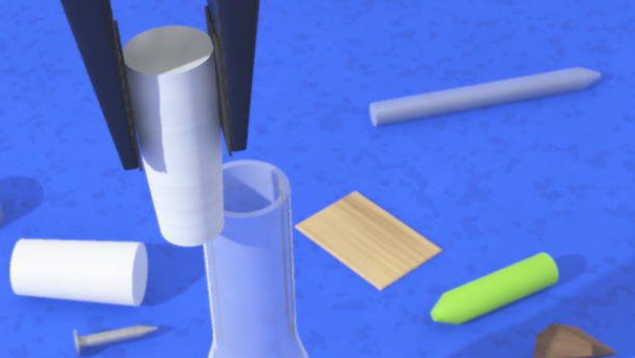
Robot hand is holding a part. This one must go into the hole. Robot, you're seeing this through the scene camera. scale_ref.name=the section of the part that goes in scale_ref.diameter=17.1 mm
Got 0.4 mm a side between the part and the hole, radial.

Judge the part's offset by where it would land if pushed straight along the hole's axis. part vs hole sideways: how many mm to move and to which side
12.4 mm, right
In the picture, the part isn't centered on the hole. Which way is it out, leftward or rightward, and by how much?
Leftward, 12.4 mm
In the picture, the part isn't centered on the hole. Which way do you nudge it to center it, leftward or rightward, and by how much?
Rightward, 12.4 mm
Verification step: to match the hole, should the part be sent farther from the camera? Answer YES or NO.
YES
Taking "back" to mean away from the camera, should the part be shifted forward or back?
back
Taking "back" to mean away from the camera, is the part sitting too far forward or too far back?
too far forward
